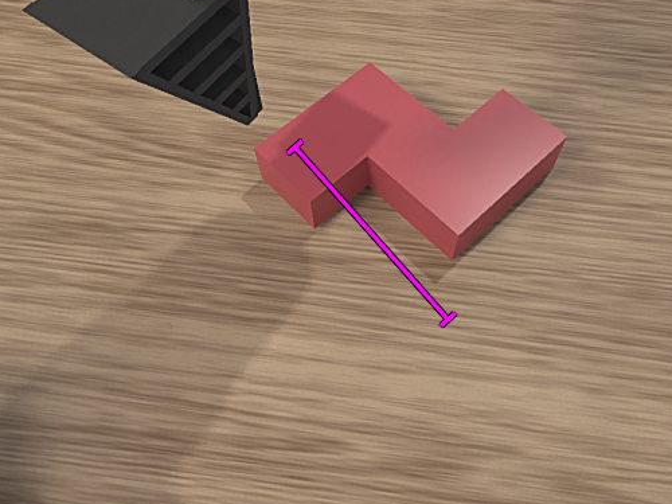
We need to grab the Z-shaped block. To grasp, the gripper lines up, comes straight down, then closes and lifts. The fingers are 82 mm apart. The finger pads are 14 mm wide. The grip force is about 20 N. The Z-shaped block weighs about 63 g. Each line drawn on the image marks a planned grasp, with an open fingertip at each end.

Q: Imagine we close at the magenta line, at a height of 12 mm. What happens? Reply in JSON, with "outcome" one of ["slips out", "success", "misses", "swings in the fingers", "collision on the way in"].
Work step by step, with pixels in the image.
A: Open fingertips: (294, 147) and (448, 319)
Way in: a finger hits the Z-shaped block at (274, 143).
Answer: {"outcome": "collision on the way in"}
